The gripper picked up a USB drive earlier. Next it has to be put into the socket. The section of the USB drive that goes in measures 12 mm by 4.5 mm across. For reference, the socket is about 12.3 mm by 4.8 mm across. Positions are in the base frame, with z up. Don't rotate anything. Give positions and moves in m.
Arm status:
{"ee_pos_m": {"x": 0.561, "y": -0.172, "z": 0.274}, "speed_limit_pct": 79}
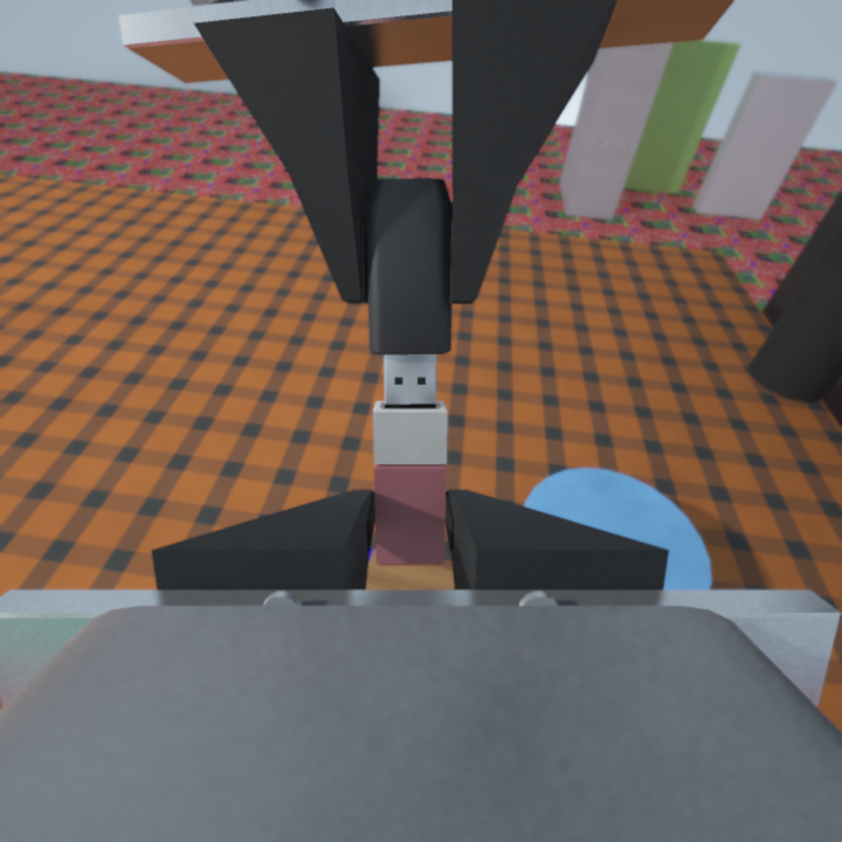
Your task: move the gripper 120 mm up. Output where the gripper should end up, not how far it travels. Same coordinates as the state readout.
{"x": 0.561, "y": -0.172, "z": 0.394}
